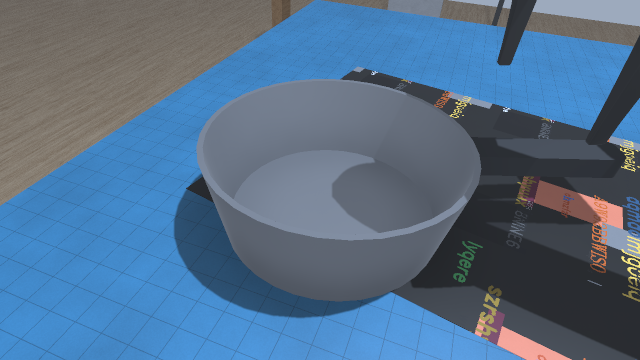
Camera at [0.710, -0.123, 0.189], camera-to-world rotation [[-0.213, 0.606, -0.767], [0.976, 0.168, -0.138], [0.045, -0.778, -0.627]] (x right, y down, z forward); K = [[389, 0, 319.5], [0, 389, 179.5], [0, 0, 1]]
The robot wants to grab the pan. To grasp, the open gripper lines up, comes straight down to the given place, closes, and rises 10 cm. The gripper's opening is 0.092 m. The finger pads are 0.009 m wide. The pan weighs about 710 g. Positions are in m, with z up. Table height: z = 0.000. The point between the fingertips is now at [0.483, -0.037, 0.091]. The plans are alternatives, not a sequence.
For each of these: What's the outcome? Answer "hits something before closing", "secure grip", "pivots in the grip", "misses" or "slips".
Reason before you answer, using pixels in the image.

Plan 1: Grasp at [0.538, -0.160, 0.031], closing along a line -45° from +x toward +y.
Open fingertips: [237, 228] and [367, 177]
Their height above the table: 0.031 m
Way in: a finger hits the pan at [231, 203].
Answer: hits something before closing

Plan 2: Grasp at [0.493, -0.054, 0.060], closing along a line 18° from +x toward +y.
Open fingertips: [466, 110] and [534, 197]
Their height above the table: 0.060 m
Way in: clear.
Between the pads: nothing. They close 0.003 m short of it.
Answer: misses
